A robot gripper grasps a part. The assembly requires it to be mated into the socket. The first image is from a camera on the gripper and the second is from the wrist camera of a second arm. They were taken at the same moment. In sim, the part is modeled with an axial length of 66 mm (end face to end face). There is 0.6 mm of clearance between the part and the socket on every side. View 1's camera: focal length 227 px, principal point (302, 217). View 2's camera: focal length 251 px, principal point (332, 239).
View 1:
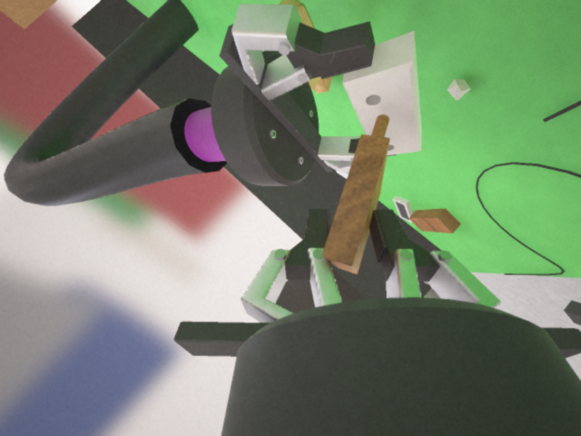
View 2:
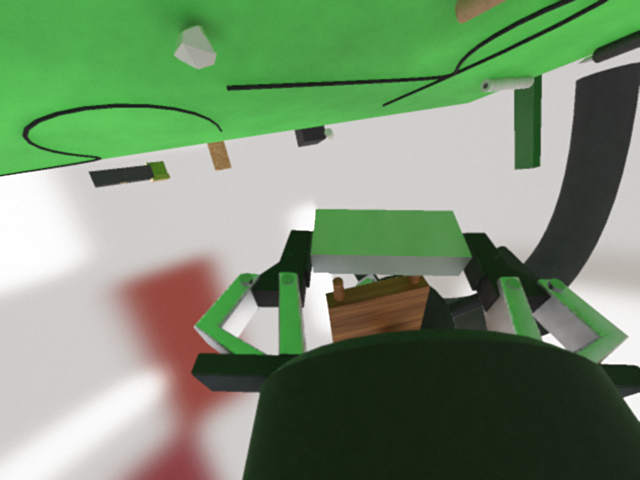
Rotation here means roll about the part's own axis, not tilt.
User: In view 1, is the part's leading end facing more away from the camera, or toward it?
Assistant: Away

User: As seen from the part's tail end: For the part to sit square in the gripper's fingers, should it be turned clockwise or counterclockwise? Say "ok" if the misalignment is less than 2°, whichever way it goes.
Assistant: Clockwise

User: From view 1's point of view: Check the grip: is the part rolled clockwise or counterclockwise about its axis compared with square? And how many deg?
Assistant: Counterclockwise, 14°
